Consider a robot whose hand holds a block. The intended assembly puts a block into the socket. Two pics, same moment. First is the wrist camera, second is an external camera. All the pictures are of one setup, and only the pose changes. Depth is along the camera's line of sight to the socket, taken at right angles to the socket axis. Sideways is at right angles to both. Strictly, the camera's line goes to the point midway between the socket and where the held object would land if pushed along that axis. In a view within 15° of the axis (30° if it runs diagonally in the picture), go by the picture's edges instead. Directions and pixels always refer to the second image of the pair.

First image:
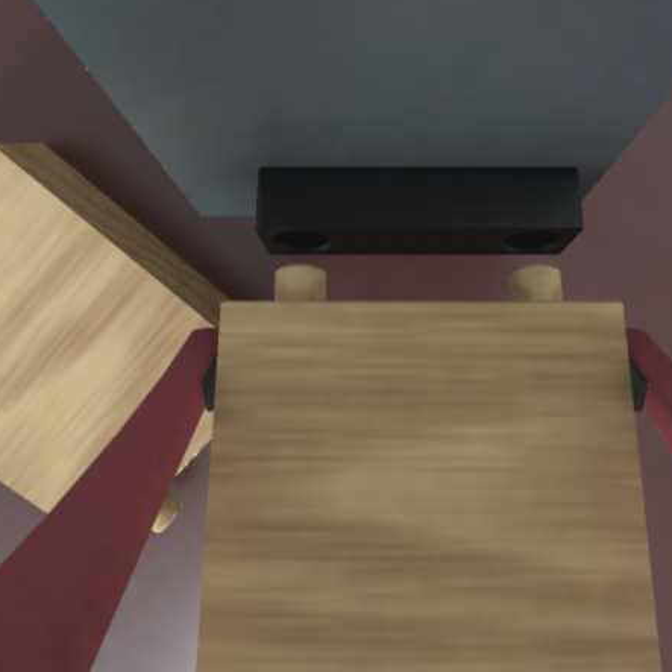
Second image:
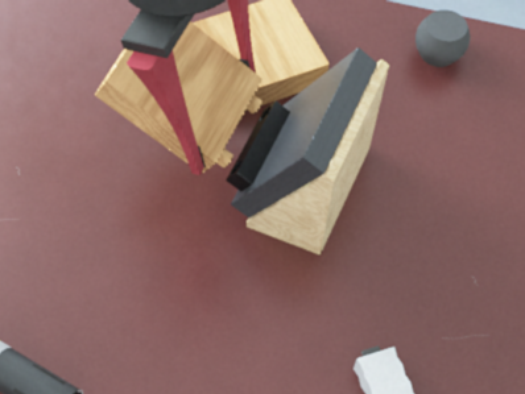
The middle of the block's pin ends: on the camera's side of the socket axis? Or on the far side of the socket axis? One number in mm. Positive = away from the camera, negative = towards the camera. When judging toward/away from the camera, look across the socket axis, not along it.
0.0

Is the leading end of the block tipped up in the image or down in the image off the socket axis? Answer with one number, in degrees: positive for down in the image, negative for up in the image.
0.0
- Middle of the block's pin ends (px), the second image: (243, 134)
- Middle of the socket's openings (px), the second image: (250, 140)
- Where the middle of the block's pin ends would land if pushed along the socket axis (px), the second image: (250, 140)
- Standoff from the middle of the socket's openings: 5.0 mm

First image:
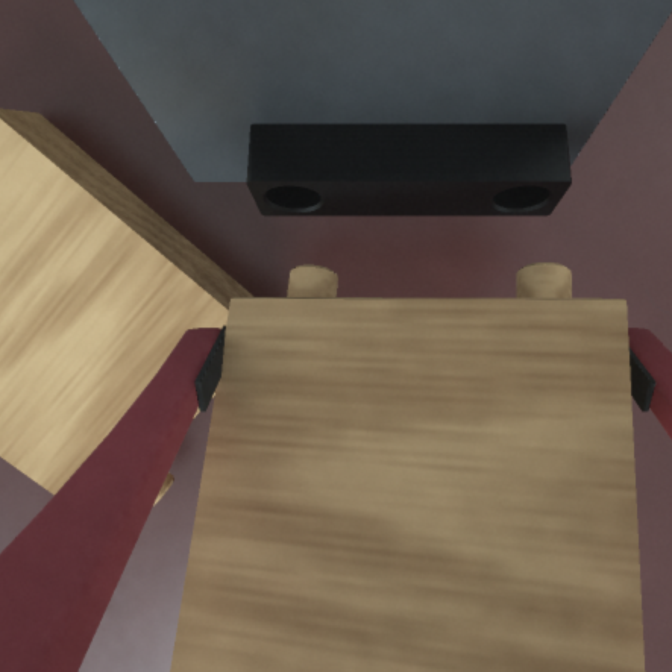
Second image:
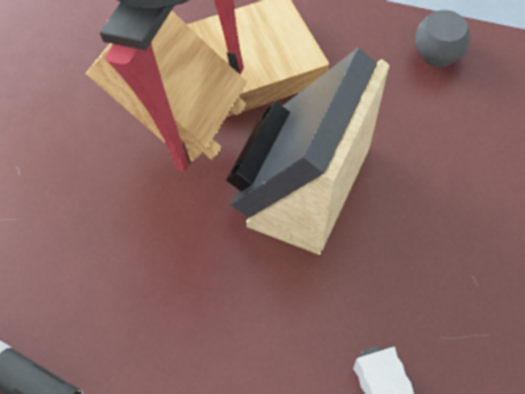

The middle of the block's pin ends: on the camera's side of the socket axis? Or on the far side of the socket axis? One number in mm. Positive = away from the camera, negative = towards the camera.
0.0

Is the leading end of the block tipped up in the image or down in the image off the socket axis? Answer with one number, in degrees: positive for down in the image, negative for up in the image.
4.8
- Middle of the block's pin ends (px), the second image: (229, 131)
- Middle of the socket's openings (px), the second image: (250, 140)
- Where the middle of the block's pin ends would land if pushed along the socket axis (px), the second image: (247, 144)
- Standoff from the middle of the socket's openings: 12.1 mm

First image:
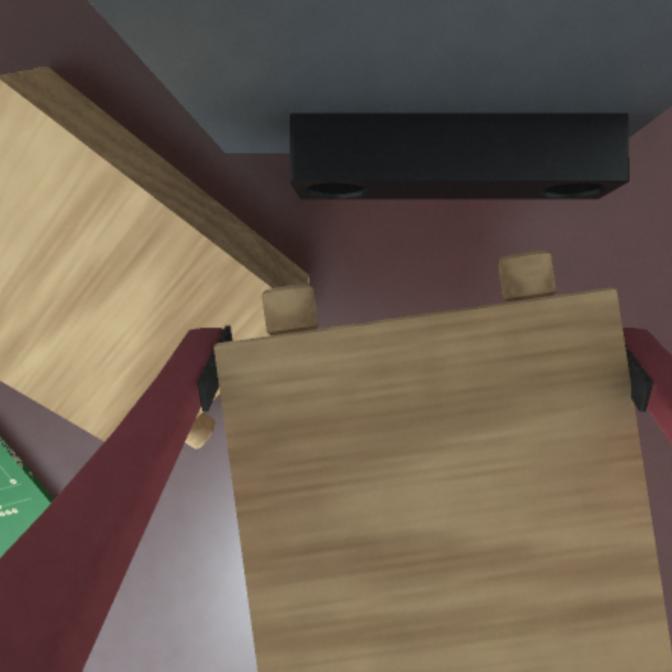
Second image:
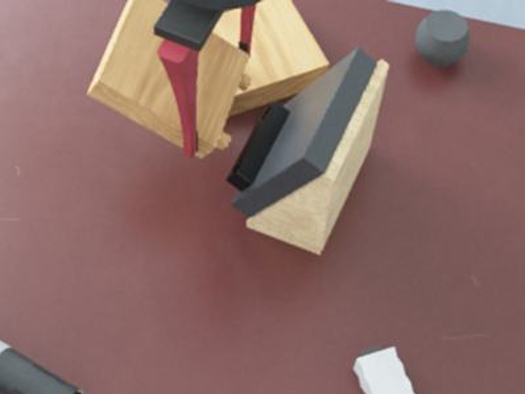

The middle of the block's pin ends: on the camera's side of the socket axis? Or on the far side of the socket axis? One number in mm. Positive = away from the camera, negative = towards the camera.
4.3

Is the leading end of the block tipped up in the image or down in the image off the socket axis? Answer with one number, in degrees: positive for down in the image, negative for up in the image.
-6.7
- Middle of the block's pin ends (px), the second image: (237, 113)
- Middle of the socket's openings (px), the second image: (250, 140)
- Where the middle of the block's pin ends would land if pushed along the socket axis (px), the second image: (257, 128)
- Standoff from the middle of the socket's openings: 13.1 mm

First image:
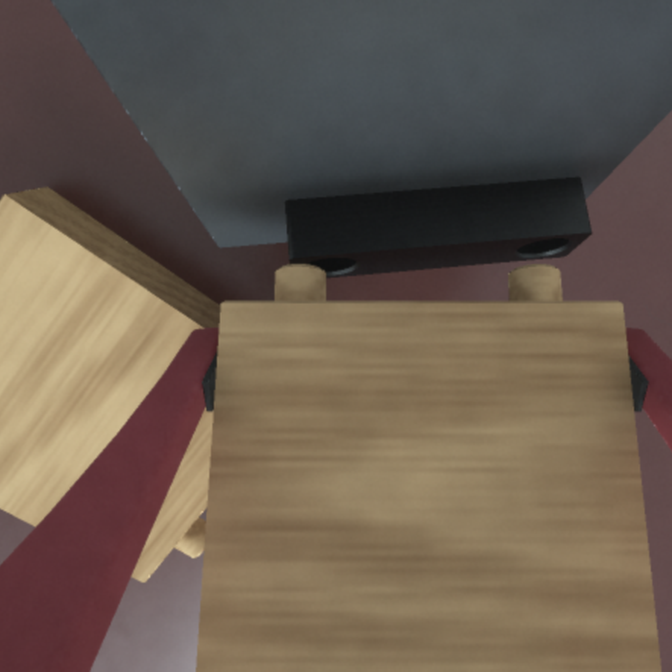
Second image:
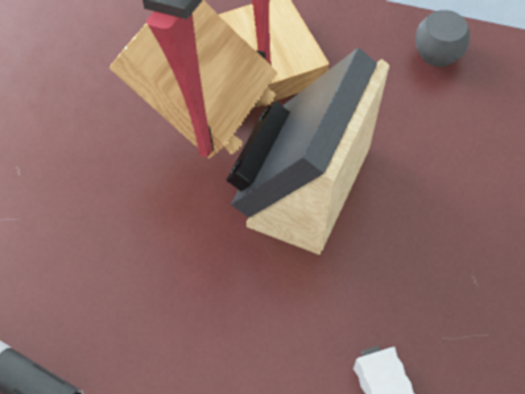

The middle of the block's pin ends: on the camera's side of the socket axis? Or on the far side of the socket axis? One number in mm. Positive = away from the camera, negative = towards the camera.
-2.1

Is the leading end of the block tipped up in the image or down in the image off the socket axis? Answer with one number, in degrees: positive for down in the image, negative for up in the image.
5.2
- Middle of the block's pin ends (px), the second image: (254, 124)
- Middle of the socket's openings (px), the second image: (250, 140)
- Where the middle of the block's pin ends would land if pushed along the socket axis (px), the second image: (260, 128)
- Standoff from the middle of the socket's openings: 3.9 mm
